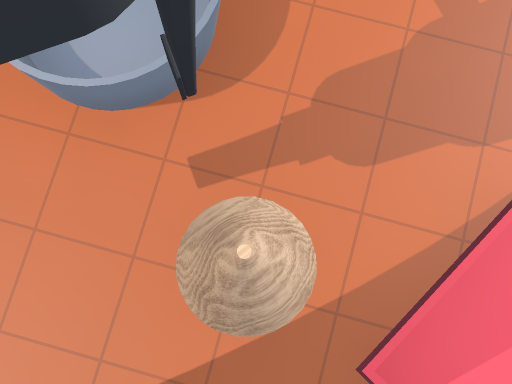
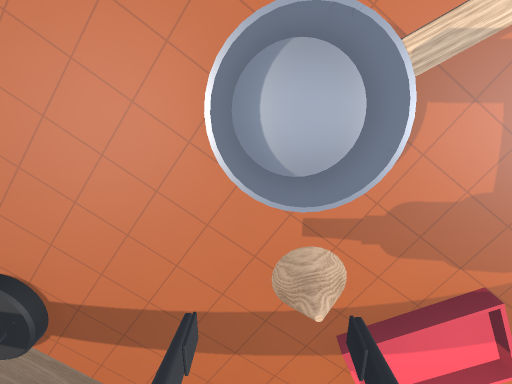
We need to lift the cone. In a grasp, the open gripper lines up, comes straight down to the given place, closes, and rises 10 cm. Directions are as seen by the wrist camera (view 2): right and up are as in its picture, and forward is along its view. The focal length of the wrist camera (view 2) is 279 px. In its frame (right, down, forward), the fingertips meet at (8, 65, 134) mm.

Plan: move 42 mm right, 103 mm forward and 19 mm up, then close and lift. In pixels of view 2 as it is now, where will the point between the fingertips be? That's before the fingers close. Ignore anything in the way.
(314, 245)

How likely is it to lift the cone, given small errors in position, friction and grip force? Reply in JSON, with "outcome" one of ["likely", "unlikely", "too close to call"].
{"outcome": "unlikely"}

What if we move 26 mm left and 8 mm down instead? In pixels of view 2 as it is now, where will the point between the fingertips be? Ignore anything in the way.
(218, 343)

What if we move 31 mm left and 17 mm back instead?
(201, 346)
